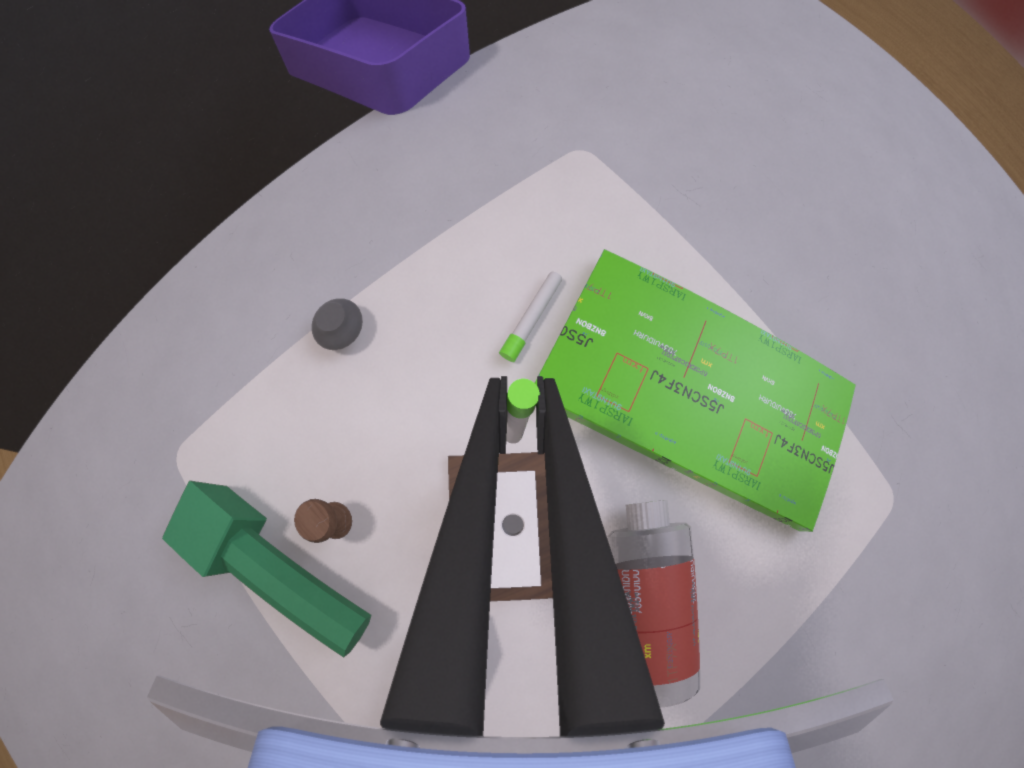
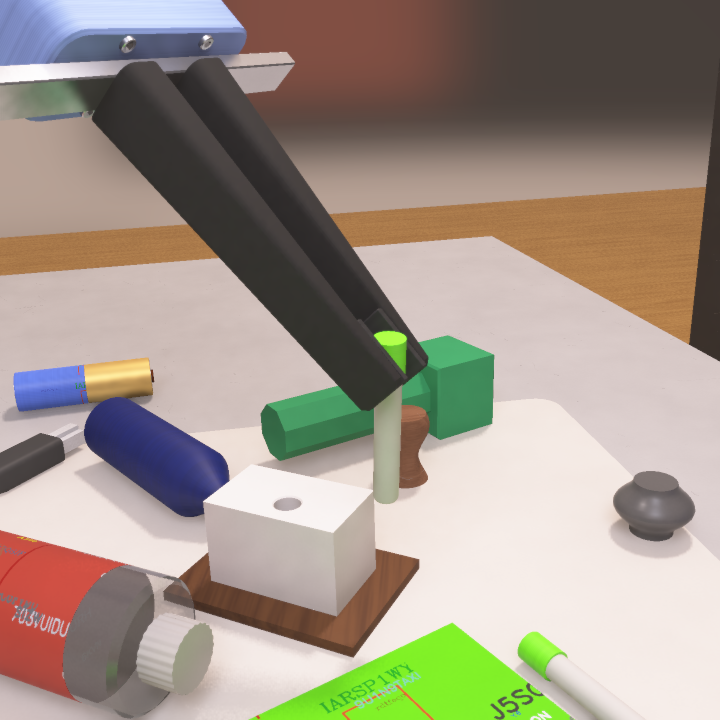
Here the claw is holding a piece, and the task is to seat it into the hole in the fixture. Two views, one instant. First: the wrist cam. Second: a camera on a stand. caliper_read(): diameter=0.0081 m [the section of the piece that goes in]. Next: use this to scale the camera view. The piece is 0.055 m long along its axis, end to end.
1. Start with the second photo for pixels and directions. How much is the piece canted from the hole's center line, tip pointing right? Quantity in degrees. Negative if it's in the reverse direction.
-1.7
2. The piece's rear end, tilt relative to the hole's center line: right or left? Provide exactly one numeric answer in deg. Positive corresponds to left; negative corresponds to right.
-1.7
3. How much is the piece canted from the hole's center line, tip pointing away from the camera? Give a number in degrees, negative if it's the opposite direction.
5.8
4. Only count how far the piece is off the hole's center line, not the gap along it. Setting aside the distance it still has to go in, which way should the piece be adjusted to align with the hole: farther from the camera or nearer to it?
Farther
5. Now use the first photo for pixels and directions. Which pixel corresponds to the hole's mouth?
[512, 525]
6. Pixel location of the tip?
[512, 434]
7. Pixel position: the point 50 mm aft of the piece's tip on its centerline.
[522, 398]
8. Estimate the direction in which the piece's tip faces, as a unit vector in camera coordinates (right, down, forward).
[-0.08, 0.33, 0.94]
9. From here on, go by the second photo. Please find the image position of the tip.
[385, 497]
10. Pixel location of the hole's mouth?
[287, 503]
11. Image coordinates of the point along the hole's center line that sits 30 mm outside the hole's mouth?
[282, 421]
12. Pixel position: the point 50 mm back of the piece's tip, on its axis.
[389, 353]
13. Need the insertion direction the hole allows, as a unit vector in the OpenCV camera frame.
[0.03, 0.94, 0.35]
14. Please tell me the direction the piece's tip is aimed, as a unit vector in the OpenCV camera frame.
[-0.01, 0.90, 0.44]
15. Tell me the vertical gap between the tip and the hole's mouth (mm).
11.5 mm
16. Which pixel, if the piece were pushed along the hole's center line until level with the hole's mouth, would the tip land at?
[386, 529]
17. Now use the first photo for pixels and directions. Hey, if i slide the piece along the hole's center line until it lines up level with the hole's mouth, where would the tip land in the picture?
[513, 438]
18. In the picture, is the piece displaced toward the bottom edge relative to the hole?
No
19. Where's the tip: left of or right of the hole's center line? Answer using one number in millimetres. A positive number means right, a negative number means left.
0.0
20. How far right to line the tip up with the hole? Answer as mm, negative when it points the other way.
0.0
